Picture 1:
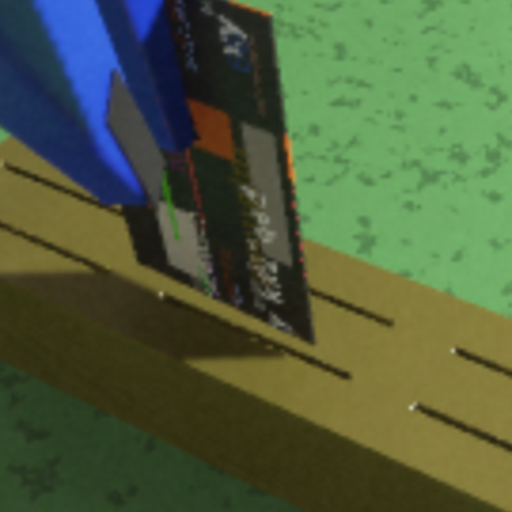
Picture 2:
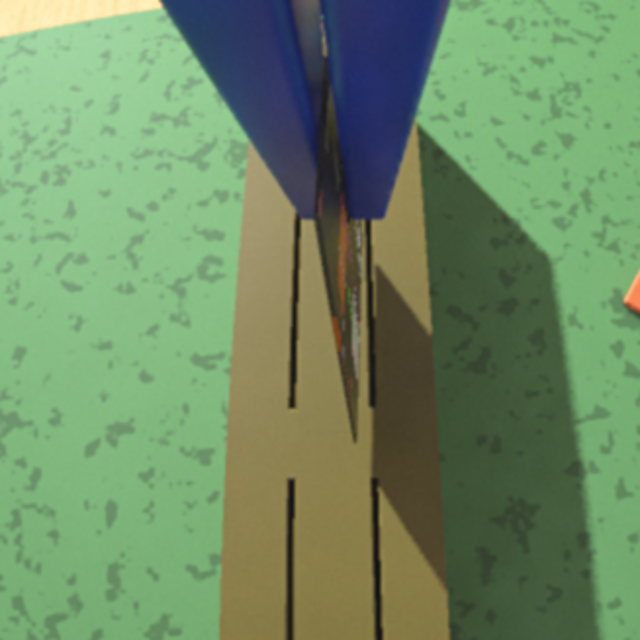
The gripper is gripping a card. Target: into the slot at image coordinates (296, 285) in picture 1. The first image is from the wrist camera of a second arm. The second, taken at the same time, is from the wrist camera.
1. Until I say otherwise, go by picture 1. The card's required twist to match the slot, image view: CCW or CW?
CCW
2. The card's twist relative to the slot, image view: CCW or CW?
CW
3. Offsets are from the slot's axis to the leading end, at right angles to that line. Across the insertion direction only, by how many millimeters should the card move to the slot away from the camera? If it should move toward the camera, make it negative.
+4.1 mm
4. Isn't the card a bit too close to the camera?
Yes
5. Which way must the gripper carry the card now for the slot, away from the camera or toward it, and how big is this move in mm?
Away from the camera, 4.1 mm.
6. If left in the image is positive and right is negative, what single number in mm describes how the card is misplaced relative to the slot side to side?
+17.9 mm
